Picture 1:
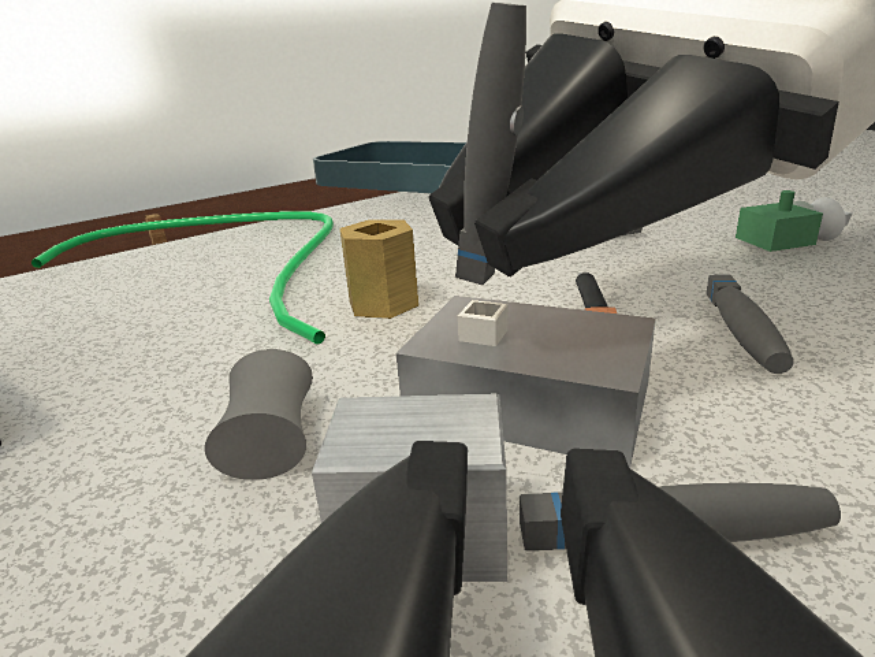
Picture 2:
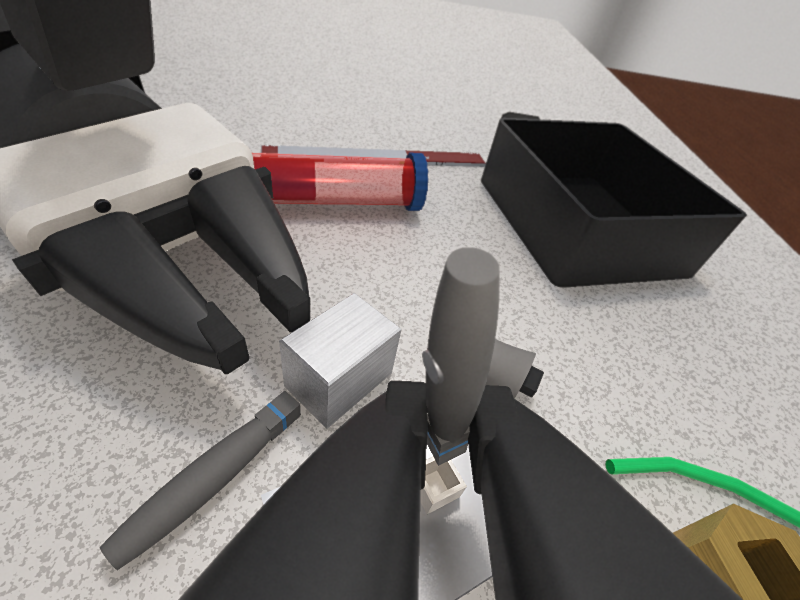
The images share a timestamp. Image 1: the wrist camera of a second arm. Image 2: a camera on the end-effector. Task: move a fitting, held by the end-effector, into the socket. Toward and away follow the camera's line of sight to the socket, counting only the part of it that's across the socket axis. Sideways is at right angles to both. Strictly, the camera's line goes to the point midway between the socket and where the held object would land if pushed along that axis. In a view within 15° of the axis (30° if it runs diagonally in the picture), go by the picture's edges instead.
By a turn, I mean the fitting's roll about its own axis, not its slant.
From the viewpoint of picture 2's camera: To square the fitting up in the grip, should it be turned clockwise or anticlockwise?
Clockwise

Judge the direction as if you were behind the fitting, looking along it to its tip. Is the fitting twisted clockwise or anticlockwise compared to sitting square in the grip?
Anticlockwise

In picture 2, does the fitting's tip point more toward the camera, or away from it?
Away

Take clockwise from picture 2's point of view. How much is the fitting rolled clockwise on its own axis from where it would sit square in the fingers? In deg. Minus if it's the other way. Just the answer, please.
-29

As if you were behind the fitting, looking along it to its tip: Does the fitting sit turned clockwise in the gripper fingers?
No
